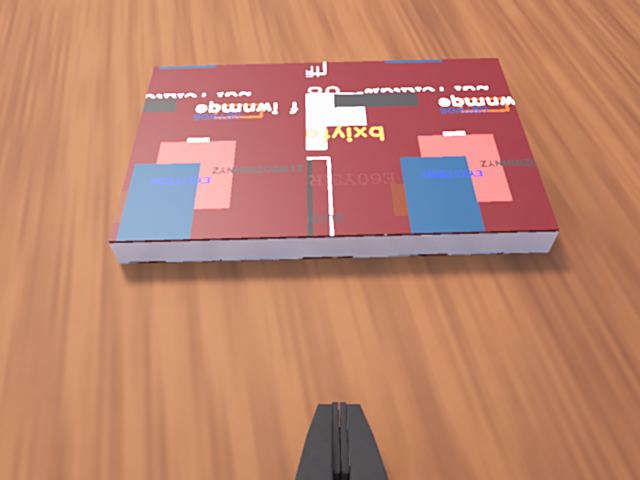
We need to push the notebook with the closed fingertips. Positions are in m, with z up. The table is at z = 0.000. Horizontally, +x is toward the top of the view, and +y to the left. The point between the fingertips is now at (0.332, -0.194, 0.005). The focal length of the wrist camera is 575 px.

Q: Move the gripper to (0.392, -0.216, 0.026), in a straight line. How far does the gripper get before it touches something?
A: All the way
